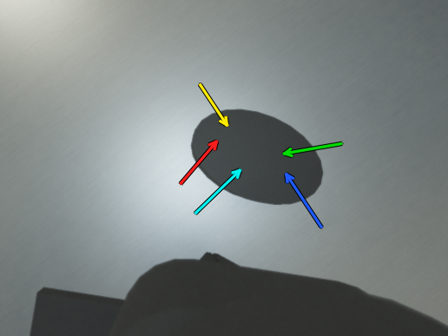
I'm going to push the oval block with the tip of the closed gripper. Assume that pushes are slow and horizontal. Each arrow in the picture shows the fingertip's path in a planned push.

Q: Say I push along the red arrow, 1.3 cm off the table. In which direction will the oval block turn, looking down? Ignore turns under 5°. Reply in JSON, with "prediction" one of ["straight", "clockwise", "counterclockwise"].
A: {"prediction": "clockwise"}
